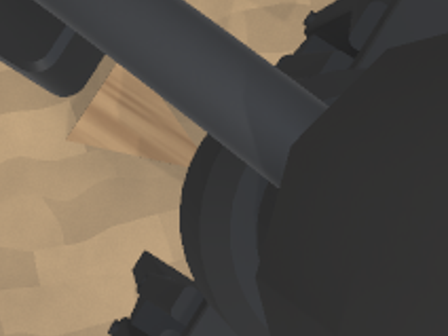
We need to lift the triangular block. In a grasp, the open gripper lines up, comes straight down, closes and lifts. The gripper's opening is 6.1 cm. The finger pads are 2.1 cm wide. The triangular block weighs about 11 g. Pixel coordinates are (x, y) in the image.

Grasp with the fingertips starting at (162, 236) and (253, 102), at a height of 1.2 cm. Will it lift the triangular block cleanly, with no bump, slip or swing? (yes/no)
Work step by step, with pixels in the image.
Way in: clear.
The fingers overlap it by 0.4 cm from their tips.
Width at the pads: 0.9 cm
Once gripped, the pads press on it about 20° from head-on.
Weight: about 11 g
Center of mass: (133, 121), 2.8 cm horizontally from the middle of where it's gripped
The pads can hold that.
Answer: yes
